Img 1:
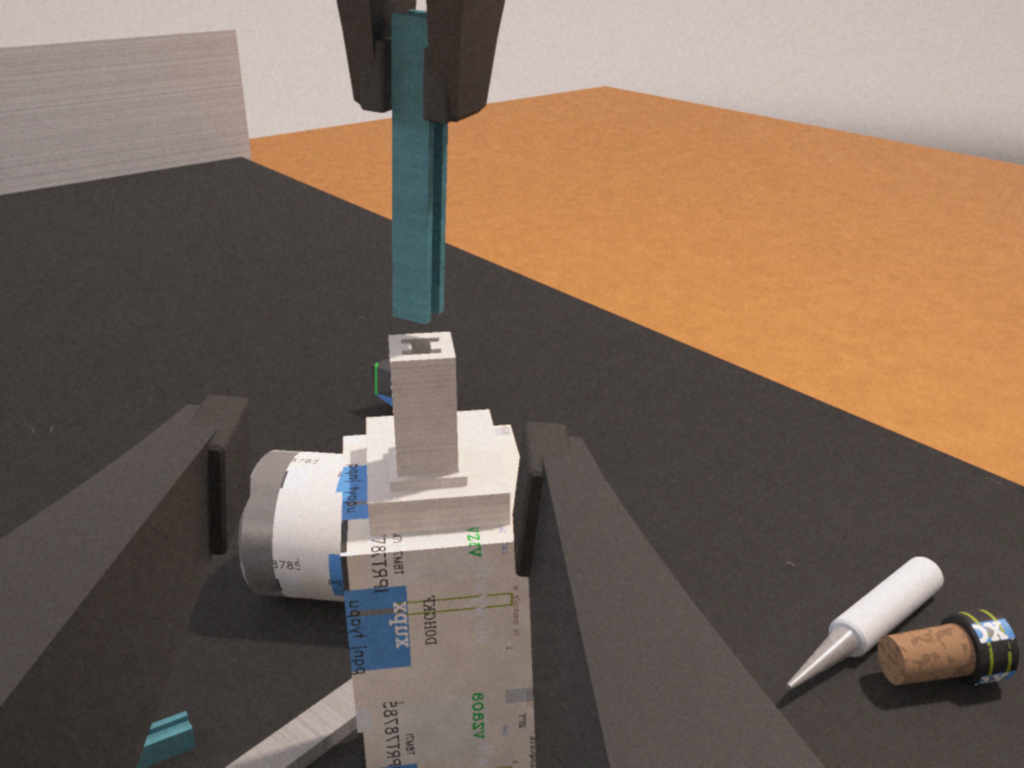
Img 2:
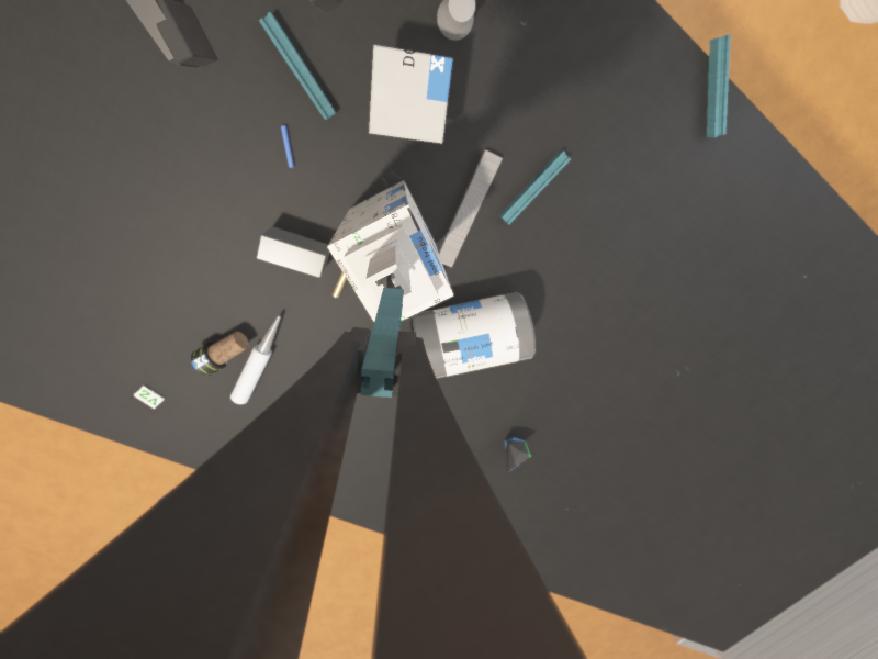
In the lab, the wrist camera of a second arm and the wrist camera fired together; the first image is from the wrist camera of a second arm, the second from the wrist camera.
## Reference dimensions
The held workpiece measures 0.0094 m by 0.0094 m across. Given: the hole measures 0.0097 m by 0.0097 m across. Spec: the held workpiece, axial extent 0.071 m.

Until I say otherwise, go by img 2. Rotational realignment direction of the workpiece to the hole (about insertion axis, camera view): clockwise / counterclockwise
counterclockwise

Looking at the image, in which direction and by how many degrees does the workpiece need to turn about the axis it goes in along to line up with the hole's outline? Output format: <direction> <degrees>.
counterclockwise 32

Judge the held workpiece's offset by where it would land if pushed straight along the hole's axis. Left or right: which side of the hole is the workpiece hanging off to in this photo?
right

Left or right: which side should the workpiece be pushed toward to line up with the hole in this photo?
left

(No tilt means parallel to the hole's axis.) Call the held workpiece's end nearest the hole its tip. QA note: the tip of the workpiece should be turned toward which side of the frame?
Left

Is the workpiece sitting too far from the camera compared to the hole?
Yes
